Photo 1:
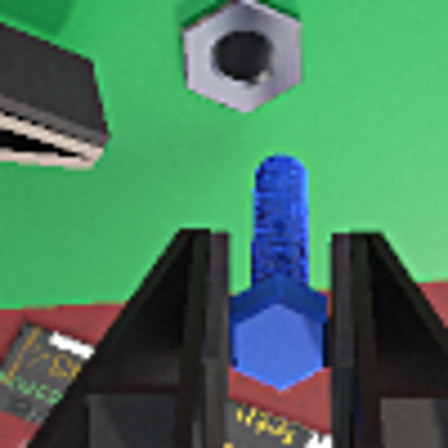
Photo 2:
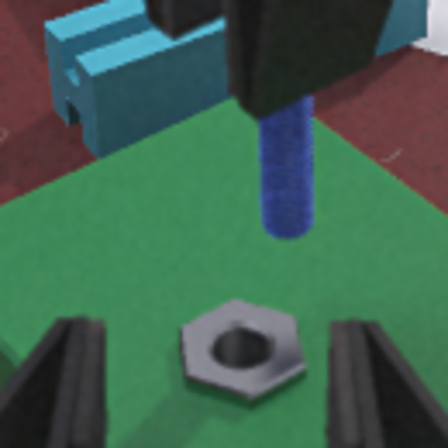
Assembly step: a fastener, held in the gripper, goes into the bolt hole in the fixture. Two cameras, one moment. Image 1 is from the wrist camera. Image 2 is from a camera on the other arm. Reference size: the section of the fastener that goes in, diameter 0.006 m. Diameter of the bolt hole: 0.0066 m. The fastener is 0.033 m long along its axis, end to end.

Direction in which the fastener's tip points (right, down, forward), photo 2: [0.05, 0.73, 0.68]
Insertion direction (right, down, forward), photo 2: [0.04, 0.80, 0.60]
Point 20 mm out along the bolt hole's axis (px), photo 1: (253, 151)
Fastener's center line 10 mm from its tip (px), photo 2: (286, 159)
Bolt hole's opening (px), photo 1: (243, 58)
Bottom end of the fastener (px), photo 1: (281, 176)

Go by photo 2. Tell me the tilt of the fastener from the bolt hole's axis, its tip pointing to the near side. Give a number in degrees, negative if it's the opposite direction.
-6
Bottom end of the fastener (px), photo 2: (287, 222)
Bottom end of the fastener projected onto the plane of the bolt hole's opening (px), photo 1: (274, 125)
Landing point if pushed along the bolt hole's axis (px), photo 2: (288, 293)
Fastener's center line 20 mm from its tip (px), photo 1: (279, 273)

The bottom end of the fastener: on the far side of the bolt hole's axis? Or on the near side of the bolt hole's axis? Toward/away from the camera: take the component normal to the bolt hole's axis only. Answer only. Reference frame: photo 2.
Far side

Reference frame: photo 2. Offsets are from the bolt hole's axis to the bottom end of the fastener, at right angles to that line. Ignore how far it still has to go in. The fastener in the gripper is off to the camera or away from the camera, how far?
Away from the camera, 8.2 mm.
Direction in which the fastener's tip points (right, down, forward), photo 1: [0.01, -0.39, 0.92]
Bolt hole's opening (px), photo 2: (241, 344)
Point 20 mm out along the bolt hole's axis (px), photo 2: (237, 208)

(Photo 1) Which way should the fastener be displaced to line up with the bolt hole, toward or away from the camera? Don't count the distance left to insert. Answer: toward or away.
toward

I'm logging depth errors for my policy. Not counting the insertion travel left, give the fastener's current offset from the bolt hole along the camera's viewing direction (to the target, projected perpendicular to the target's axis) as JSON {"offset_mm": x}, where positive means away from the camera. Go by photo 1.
{"offset_mm": 9.5}
